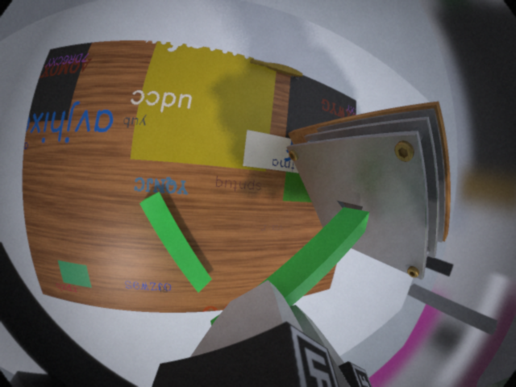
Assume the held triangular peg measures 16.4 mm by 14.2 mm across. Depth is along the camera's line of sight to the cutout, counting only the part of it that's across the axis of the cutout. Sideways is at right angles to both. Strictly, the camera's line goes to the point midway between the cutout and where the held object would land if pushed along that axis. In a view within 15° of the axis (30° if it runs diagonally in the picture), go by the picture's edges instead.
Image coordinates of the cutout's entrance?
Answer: (351, 211)
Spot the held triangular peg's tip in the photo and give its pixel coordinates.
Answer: (359, 217)
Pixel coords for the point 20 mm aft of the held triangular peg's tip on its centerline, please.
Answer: (331, 247)
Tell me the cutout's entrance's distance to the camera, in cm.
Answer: 10.7 cm
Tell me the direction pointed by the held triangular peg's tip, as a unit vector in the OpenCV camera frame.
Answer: [0.77, -0.60, 0.23]
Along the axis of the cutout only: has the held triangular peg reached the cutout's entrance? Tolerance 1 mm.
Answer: No
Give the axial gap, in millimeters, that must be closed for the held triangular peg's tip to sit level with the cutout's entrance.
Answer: 7.1 mm
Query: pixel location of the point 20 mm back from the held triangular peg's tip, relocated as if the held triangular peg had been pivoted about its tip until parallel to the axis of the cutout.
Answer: (330, 245)
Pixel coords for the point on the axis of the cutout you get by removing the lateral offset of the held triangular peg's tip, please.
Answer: (343, 219)
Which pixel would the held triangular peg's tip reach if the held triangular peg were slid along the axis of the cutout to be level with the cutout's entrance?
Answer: (367, 208)
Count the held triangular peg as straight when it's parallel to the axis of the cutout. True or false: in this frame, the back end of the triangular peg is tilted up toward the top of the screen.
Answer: False
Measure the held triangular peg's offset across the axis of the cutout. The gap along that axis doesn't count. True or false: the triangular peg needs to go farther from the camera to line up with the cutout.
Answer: True
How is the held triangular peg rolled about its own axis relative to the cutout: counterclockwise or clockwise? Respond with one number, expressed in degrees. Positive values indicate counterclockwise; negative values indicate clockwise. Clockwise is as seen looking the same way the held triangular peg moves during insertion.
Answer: 5.2
